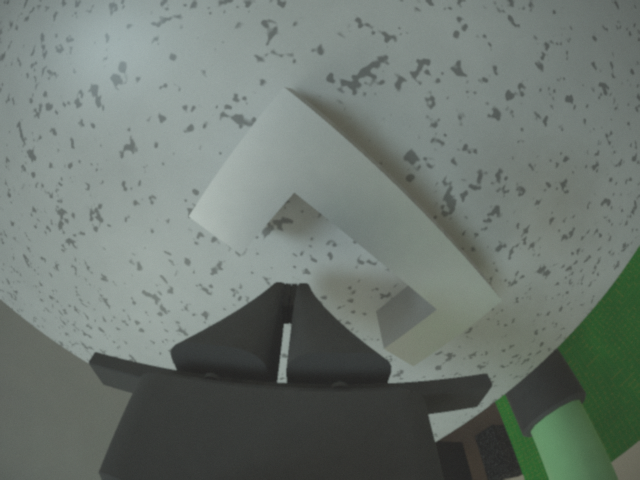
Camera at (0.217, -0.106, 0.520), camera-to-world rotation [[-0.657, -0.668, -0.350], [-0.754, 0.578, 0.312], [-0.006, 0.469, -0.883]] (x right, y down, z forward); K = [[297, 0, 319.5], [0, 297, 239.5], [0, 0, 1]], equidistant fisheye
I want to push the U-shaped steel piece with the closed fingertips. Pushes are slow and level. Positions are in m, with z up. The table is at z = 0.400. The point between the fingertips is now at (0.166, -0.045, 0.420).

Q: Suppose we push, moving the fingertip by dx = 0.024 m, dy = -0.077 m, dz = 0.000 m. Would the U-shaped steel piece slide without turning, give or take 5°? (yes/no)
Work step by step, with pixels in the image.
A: The push goes from (292, 292) to (409, 126).
In the image, it goes mostly up.
The center of mass is at (376, 237). Projected to the push's height, it's at (379, 245).
The push's line passes left of the center of mass.
Pushing up, left of the center of mass, turns it clockwise.
Answer: no
